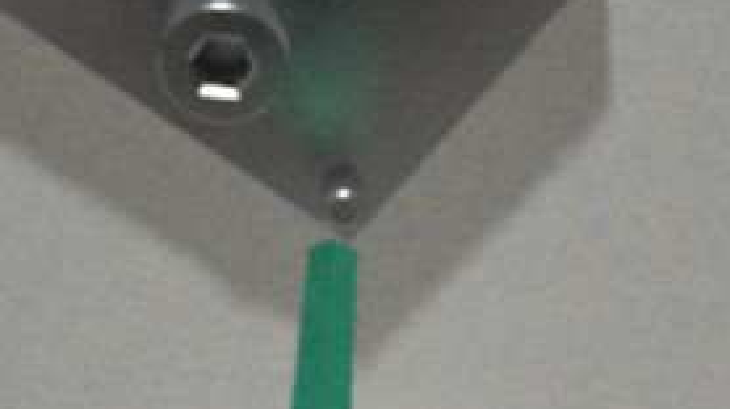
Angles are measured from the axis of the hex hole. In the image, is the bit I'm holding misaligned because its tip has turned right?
Yes
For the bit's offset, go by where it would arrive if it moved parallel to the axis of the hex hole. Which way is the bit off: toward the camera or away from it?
Away from the camera, 22.4 mm.
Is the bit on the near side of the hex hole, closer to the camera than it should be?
No
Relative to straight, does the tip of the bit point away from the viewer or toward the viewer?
toward
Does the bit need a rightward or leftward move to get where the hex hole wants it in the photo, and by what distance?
Leftward, 17.1 mm
